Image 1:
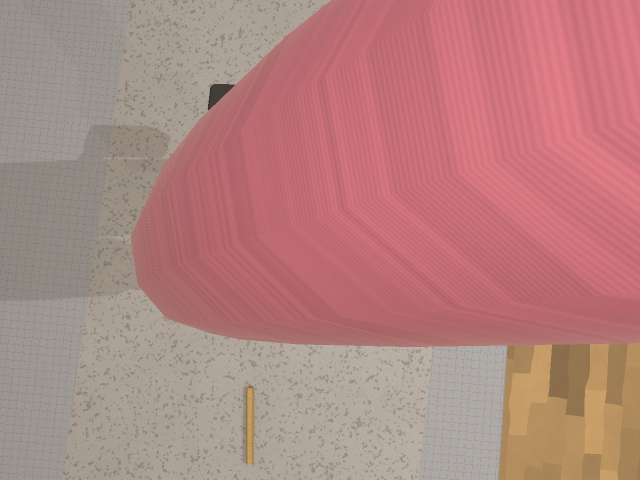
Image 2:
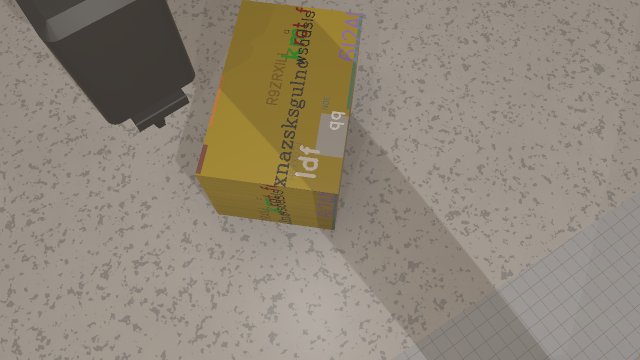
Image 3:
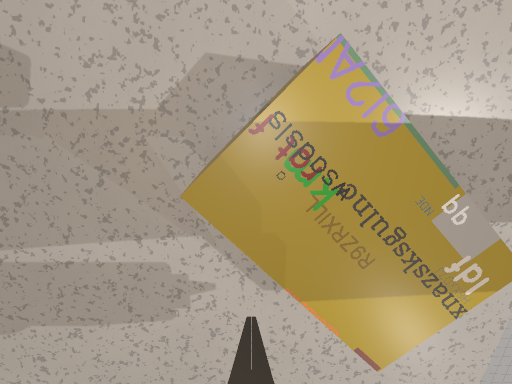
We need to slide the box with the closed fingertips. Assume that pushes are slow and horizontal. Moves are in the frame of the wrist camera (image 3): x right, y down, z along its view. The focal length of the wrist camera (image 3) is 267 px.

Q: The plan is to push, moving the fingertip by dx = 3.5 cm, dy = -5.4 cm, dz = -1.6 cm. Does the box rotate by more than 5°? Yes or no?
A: No
